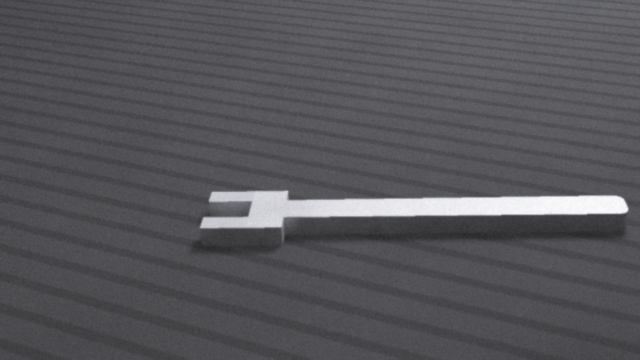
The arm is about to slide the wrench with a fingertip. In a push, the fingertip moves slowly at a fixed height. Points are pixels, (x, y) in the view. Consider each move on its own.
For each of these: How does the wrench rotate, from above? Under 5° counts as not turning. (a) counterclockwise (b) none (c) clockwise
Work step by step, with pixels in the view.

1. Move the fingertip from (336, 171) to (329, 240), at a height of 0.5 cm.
Center of mass: (393, 216)
Looking along the push, its line passes 2.9 cm right of the center of mass.
Pushing on the right turns it counterclockwise.
Answer: a

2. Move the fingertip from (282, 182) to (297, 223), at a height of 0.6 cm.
Center of mass: (393, 216)
Looking along the push, its line passes 4.5 cm right of the center of mass.
Pushing on the right turns it counterclockwise.
Answer: a

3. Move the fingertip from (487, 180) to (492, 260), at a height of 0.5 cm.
Center of mass: (393, 216)
Looking along the push, its line passes 4.5 cm left of the center of mass.
Pushing on the left turns it clockwise.
Answer: c
